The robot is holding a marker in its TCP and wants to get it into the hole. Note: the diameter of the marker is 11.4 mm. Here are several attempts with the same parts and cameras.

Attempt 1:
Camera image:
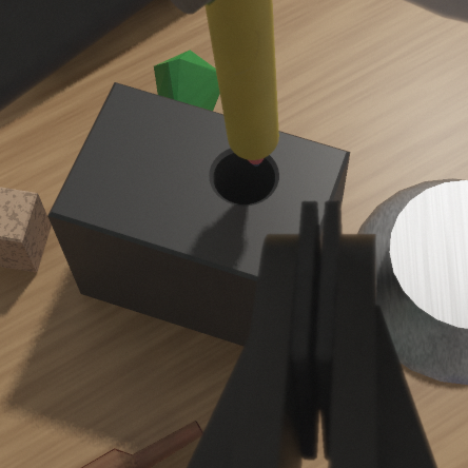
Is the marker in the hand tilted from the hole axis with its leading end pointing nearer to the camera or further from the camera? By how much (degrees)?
further, 8 degrees
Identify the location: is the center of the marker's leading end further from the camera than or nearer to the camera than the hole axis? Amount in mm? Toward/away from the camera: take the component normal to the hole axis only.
nearer, 0.8 mm
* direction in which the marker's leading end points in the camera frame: [0.01, 0.26, 0.96]

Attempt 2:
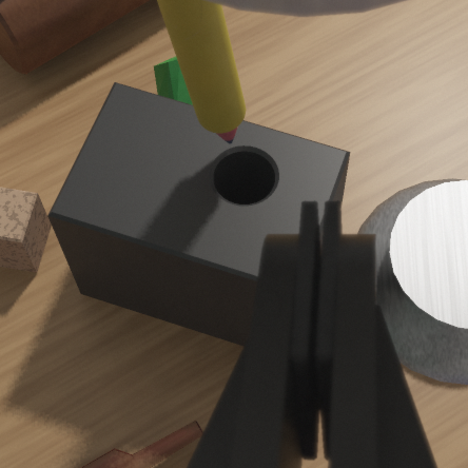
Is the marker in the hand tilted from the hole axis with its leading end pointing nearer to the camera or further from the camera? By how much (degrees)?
further, 5 degrees
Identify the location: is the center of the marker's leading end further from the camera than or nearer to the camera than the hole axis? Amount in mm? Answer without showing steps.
further, 8.2 mm
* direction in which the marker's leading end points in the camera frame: [0.08, 0.30, 0.95]

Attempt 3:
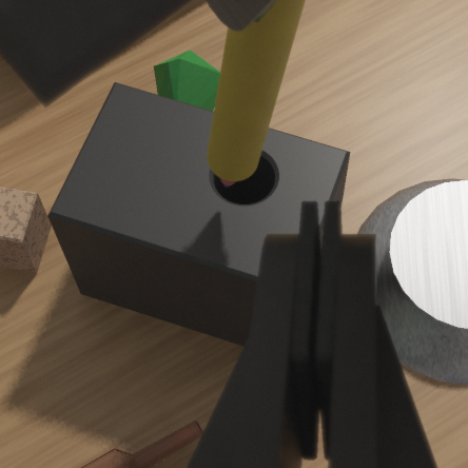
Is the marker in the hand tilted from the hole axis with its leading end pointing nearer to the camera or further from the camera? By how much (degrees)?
further, 7 degrees
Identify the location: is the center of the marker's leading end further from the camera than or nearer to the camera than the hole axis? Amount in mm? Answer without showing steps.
nearer, 6.1 mm
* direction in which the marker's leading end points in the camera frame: [-0.16, 0.28, 0.95]

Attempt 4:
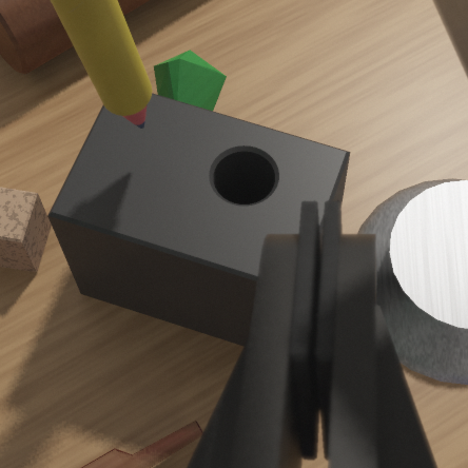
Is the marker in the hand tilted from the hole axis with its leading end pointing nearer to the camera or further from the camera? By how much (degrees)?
further, 4 degrees
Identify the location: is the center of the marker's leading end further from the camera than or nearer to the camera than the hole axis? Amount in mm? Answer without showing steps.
further, 10.1 mm
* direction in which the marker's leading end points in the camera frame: [0.07, 0.31, 0.95]

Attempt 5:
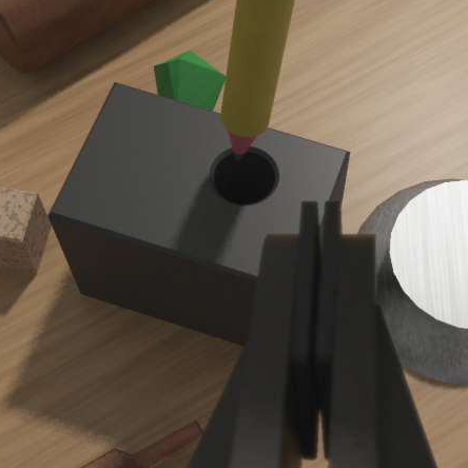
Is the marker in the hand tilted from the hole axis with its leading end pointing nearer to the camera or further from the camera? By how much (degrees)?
nearer, 6 degrees
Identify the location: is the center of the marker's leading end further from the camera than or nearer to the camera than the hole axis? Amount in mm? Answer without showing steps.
further, 4.7 mm
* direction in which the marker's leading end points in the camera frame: [-0.16, 0.49, 0.86]

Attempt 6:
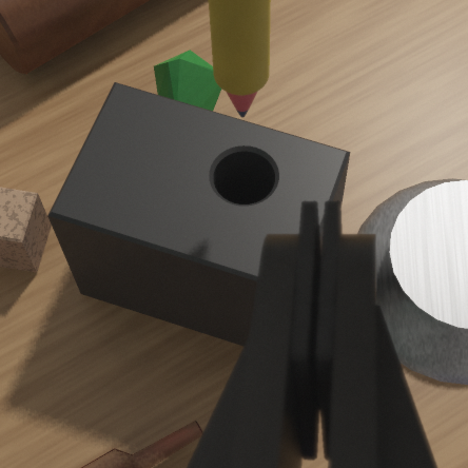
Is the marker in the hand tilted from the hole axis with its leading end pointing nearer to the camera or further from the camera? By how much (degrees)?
0 degrees
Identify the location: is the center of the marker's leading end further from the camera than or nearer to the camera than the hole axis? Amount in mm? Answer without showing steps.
0.0 mm
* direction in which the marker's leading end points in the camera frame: [-0.03, 0.40, 0.92]
